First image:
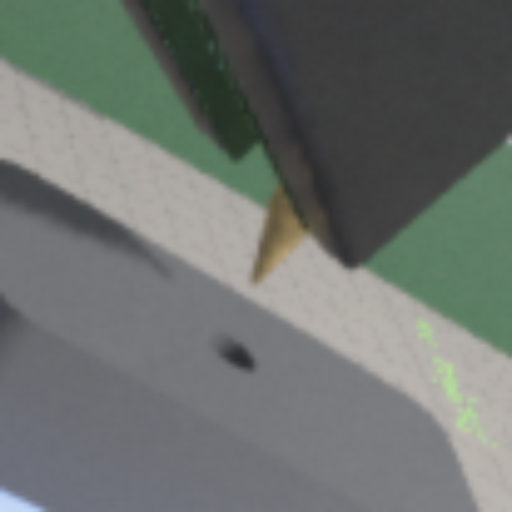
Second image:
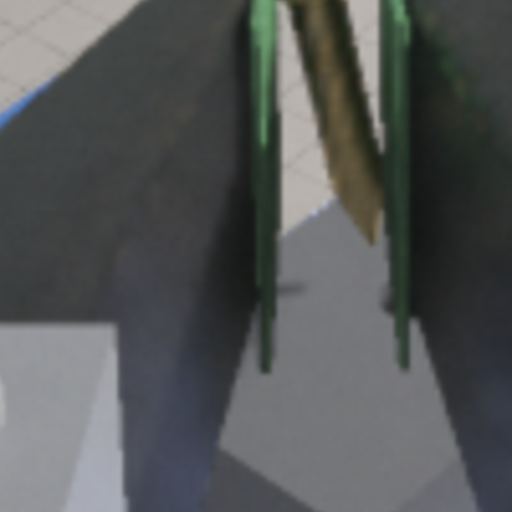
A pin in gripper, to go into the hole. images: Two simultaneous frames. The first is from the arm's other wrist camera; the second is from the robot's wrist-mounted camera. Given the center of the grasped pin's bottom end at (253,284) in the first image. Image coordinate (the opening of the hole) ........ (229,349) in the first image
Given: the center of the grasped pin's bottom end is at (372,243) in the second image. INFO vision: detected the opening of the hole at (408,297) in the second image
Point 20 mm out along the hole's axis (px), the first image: (386,163)
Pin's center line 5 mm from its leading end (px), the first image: (282,232)
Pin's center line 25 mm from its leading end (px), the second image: (321,22)
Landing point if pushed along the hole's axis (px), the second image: (371,280)
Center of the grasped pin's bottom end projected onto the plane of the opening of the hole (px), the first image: (220,325)
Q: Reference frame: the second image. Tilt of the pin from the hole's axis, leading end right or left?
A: Right
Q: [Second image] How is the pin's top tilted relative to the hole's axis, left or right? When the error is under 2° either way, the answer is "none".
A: Left
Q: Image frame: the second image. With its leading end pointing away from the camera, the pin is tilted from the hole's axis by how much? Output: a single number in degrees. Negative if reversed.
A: +2
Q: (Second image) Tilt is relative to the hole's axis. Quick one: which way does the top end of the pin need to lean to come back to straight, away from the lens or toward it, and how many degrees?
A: Away from the lens, 2°
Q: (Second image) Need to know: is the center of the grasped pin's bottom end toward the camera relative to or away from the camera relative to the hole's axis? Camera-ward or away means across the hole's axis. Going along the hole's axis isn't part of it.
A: Away
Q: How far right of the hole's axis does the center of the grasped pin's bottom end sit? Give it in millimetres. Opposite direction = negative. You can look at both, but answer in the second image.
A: -3
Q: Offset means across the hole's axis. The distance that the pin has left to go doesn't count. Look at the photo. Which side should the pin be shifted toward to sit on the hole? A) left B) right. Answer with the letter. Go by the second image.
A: B
